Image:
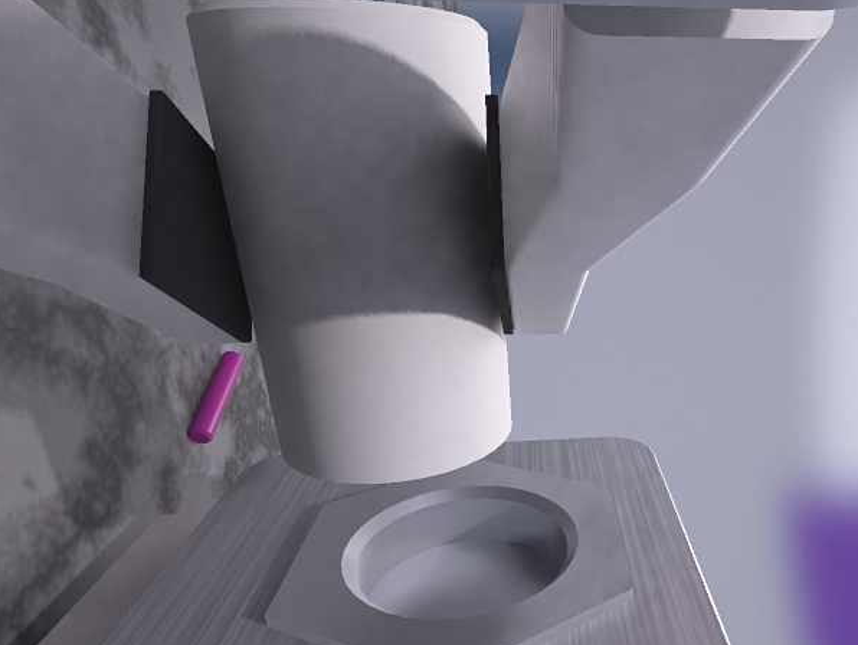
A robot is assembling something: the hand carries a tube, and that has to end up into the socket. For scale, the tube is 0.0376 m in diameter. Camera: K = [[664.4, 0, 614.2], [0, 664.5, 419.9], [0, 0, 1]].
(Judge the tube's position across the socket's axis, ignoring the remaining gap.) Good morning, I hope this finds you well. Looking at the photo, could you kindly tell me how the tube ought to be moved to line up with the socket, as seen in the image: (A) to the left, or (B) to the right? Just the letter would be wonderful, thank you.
B
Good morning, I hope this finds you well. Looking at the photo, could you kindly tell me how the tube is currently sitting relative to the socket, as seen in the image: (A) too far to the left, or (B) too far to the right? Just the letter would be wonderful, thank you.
A
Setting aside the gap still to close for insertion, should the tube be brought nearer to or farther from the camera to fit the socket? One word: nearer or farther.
nearer
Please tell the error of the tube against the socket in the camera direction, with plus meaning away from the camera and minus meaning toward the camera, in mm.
+3 mm
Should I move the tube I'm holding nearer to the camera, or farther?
I should move it nearer.
